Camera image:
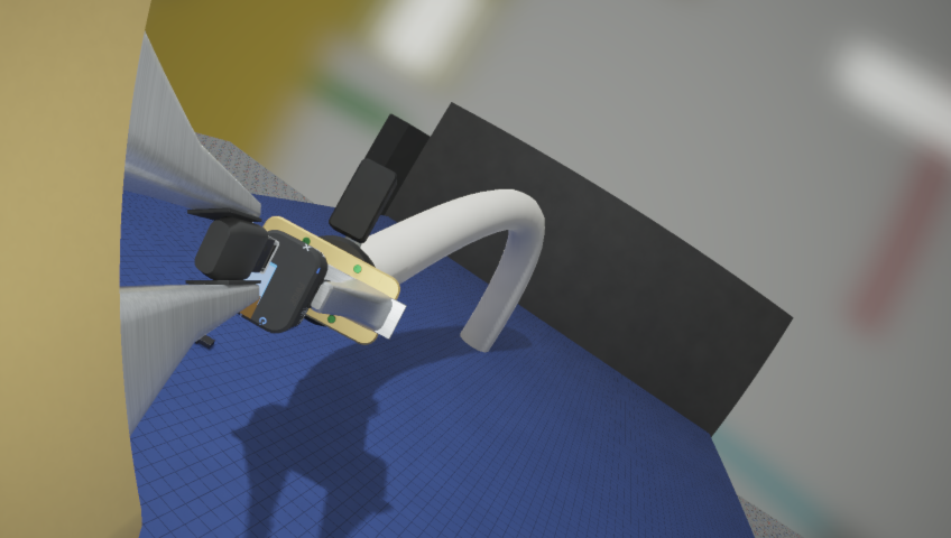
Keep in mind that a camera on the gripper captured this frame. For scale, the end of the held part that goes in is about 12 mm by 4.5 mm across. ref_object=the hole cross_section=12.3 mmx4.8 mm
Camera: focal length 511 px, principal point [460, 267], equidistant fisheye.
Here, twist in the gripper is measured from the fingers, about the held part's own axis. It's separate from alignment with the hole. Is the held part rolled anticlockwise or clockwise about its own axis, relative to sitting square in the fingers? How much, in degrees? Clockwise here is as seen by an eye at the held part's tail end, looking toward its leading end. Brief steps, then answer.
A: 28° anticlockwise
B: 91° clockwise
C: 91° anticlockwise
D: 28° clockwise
Across its leading end, its midline runs from [254, 270] to [270, 237]
Square in the fingers, that would run from [262, 272] to [262, 235]
So it's rolled about 28° clockwise
Answer: D
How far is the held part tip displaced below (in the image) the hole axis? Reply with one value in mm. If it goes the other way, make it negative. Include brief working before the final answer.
Leading end at [262, 253], hole at [265, 255]
Gap along the axis ≈ 23.5 mm
Pushed straight in, it lands at [278, 257]
Its miss has a component of 2.7 px toward the bottom of the picture
Scale that way ≈ 2.68 px/mm
Offset = 2.7 / 2.68 = 1.0 mm
Answer: 1.0
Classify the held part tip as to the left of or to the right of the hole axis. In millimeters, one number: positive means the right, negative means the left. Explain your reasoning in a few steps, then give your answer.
Leading end at [262, 253], hole at [265, 255]
Gap along the axis ≈ 23.5 mm
Pushed straight in, it lands at [278, 257]
Its miss has a component of 13.3 px to the right
Scale that way ≈ 2.55 px/mm
Offset = 13.3 / 2.55 = 5.2 mm
Answer: 5.2
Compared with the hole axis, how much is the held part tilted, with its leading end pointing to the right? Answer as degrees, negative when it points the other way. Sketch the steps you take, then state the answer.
Leading end at [262, 253]
30 mm back along its center line: [224, 248]
If it were straight, that would be at [234, 246]
The difference has a component of 9.3 px to the left
At about 3.38 px/mm, that's 9.3 / 3.38 = 2.8 mm
Its tail end leans asin(2.8 / 30) = 5° that way, so its leading end points to the right
Answer: 5
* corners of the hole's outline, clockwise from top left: [267, 237], [278, 243], [263, 272], [252, 266]
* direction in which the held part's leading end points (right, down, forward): [-0.03, 0.02, 1.00]
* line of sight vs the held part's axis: 21°
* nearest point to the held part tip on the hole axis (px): [247, 250]
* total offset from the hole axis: 5.3 mm
